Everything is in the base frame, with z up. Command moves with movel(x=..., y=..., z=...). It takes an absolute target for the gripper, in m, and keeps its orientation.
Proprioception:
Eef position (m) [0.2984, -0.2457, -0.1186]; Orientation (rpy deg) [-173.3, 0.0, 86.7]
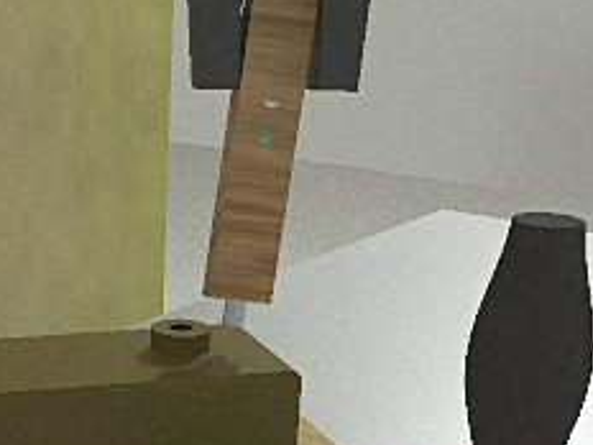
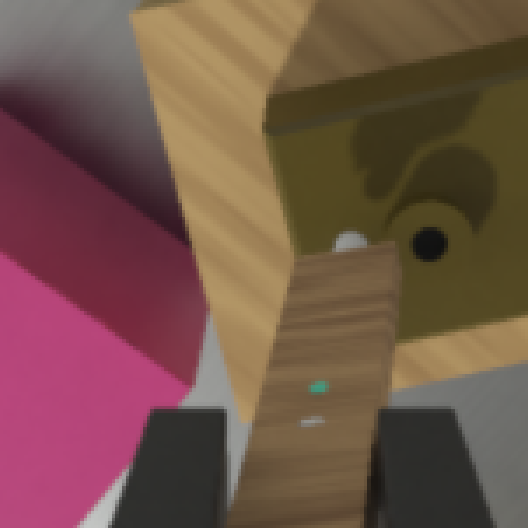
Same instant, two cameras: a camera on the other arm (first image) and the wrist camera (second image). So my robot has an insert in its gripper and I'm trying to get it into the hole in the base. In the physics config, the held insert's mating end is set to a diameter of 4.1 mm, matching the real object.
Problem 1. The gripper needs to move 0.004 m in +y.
movel(x=0.2984, y=-0.2417, z=-0.1186)
